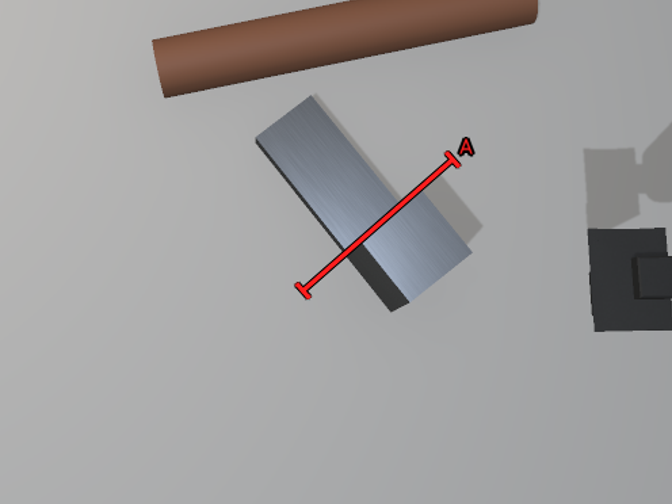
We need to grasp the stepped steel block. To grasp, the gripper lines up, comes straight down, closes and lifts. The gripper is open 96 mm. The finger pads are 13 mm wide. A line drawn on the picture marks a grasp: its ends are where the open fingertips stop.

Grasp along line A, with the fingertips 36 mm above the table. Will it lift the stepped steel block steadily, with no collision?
Yes.
